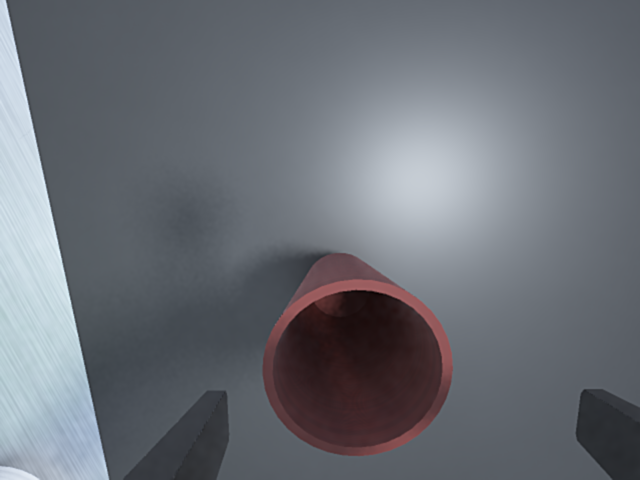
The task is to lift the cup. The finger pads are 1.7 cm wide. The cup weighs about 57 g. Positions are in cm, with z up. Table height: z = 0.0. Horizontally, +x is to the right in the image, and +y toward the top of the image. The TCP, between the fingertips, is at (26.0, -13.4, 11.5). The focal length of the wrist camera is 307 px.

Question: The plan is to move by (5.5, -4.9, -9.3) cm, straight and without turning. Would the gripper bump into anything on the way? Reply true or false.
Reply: true

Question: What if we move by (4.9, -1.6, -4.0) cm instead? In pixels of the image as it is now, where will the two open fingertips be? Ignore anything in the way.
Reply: (371, 383) and (611, 382)

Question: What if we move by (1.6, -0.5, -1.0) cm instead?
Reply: (285, 408) and (600, 407)

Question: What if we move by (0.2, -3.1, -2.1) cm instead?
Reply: (252, 450) and (526, 449)

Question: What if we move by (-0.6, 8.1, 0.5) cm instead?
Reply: (183, 126) and (608, 123)

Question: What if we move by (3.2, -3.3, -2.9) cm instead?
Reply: (333, 439) and (590, 438)

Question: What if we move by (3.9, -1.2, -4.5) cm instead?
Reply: (347, 368) and (579, 367)
